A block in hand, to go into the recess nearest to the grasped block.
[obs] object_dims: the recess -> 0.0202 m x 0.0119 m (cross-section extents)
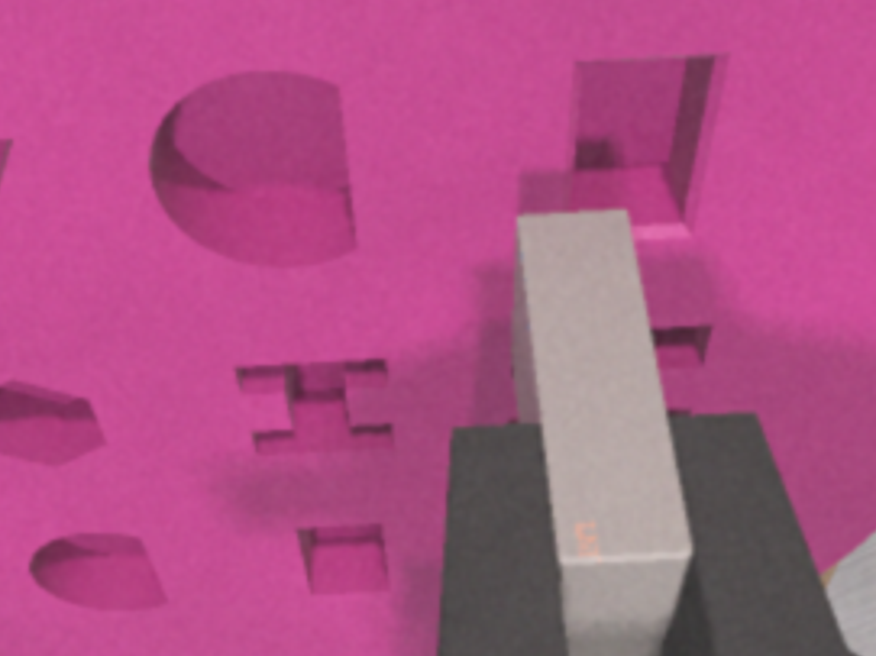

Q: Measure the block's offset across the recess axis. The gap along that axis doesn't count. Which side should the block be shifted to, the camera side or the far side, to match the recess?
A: The camera side, 1.6 mm.

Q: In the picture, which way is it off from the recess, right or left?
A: left
